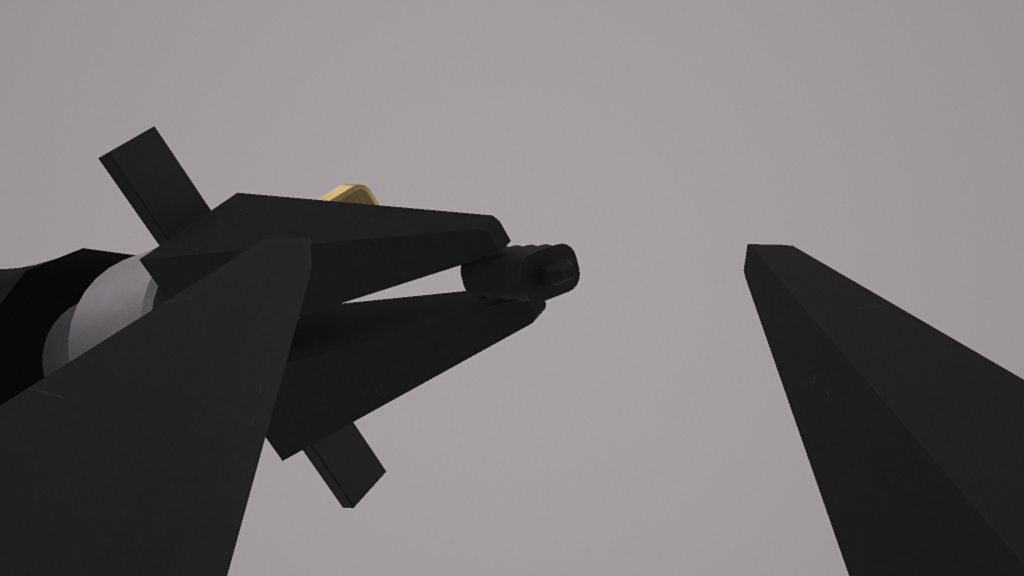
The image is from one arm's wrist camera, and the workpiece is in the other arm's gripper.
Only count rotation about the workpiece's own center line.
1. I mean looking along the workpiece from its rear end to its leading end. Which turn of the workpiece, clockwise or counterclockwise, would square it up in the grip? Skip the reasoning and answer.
clockwise
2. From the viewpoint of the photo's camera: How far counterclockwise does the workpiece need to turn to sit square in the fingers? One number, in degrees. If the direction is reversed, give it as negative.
17
